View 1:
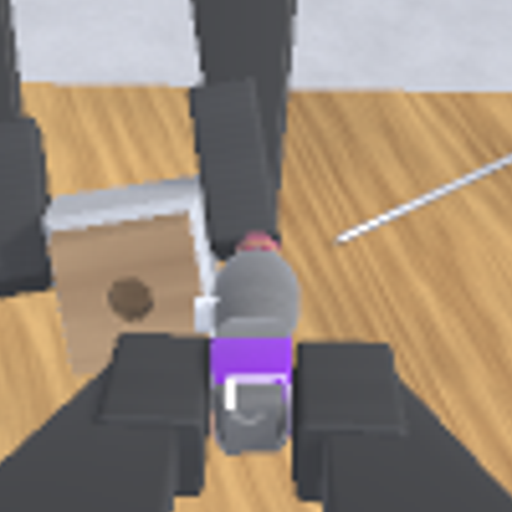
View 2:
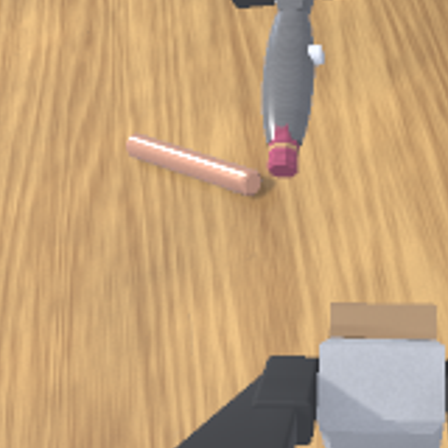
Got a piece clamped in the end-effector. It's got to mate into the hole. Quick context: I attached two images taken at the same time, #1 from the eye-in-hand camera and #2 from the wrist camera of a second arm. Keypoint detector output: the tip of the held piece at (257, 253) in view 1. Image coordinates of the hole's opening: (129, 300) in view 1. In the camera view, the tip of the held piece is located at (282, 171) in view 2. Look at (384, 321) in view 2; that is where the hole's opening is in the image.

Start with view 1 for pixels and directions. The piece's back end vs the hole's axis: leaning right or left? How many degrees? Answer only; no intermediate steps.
0°

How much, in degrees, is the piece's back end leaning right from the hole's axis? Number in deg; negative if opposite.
0

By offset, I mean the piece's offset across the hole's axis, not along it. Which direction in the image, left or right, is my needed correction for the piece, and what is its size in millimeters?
Left, 15 mm

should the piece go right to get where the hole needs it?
no

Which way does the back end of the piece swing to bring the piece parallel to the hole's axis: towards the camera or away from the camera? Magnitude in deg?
0°

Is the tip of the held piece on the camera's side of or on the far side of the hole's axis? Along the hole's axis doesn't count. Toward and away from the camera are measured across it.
camera's side

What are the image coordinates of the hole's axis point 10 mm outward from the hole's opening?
(123, 322)

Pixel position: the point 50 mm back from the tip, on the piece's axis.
(251, 389)

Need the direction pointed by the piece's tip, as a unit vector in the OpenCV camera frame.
[0.03, -0.32, 0.95]

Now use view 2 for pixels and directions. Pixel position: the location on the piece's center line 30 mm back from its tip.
(291, 33)

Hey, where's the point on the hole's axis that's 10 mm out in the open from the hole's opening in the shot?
(386, 273)

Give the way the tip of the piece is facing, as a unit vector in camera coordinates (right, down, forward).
[-0.03, 0.96, -0.28]

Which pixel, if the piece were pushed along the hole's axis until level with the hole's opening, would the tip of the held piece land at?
(274, 299)

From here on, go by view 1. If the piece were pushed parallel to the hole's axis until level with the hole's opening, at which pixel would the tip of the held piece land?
(259, 204)
